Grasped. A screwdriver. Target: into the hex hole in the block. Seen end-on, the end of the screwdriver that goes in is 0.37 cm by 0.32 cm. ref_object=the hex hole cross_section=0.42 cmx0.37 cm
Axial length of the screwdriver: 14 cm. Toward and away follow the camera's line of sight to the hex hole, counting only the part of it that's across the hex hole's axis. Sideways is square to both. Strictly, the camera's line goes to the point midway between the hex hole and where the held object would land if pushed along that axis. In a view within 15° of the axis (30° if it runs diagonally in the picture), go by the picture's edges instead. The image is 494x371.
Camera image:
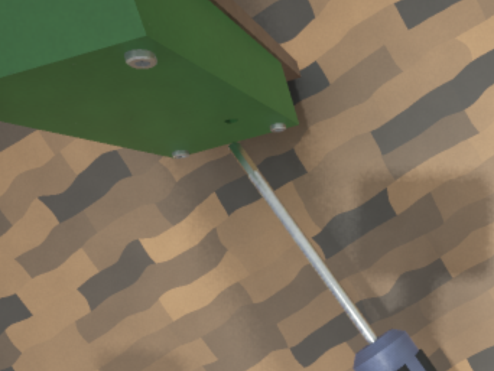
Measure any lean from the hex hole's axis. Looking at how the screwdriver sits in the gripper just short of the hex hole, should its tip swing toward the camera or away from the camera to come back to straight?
Its tip should swing 12° toward the camera.
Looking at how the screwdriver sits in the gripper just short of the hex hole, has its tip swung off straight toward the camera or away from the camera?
Its tip has swung 12° away from the camera.
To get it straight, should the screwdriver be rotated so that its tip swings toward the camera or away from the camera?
Toward the camera
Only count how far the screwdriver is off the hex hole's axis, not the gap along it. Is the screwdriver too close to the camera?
Yes.
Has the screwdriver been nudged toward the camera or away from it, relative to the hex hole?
Toward it
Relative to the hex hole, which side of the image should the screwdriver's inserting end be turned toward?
Right
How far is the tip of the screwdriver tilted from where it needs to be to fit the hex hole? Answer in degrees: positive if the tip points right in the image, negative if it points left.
-17°
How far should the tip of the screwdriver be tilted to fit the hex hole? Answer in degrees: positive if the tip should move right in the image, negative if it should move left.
+17°
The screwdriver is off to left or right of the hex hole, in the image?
Left
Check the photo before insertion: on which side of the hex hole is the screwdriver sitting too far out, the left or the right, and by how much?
The left, 1.5 mm
